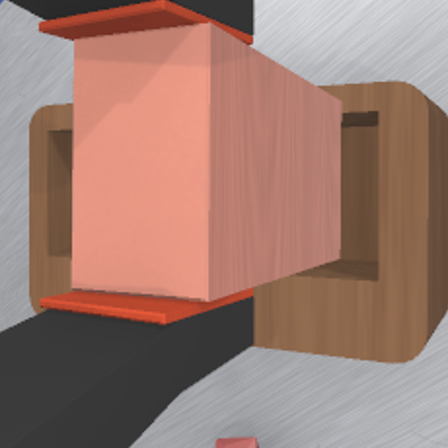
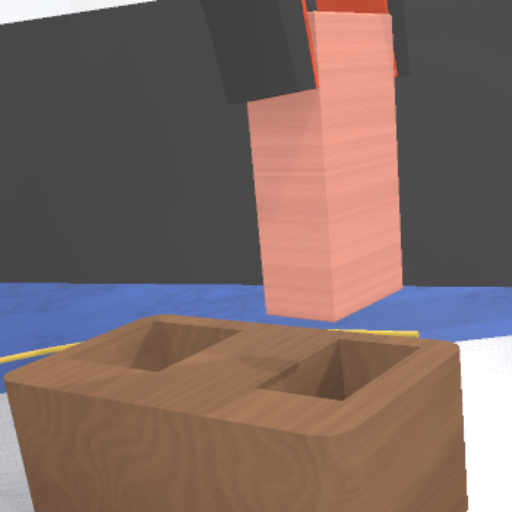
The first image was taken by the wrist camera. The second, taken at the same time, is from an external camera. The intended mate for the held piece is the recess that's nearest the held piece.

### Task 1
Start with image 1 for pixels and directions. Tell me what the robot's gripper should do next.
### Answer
Shift the held piece 4.3 mm toward the bottom of the picture. Then slide it straight in.
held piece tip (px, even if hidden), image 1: (295, 180)
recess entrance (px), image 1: (323, 195)
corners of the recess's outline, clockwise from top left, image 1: (272, 116), (379, 110), (378, 281), (272, 274)
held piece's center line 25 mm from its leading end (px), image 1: (261, 176)
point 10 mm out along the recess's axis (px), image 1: (312, 196)
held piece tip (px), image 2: (337, 301)
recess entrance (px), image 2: (340, 366)
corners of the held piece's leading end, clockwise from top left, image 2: (268, 315), (339, 284), (400, 289), (334, 322)
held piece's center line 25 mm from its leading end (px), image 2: (331, 215)
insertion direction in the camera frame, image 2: [0.10, 0.94, 0.31]
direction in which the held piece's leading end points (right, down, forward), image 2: [0.07, 0.95, 0.30]
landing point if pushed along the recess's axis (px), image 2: (343, 361)
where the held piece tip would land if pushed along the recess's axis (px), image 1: (317, 180)
